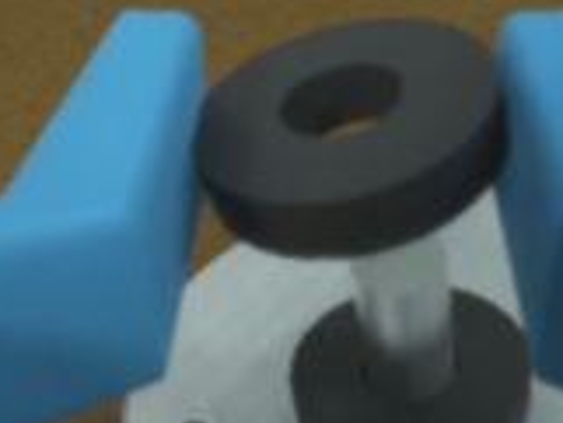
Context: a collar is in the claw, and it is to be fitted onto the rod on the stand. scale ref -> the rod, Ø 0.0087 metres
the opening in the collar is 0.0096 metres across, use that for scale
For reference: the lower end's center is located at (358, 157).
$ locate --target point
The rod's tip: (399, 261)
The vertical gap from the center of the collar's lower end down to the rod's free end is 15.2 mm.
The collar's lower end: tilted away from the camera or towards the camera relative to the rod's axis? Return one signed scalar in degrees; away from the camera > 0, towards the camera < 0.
-0.4
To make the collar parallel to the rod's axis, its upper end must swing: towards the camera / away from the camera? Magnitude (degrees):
towards, 0.4°
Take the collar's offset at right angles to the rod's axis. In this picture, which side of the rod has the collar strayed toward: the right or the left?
It has strayed toward the left.
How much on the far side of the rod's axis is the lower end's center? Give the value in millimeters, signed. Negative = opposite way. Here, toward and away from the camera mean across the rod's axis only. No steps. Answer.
-3.3
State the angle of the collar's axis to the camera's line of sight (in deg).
53.7°
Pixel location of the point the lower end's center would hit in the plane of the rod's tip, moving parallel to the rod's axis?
(375, 289)
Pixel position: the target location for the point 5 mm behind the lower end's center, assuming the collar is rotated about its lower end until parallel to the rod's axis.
(352, 105)
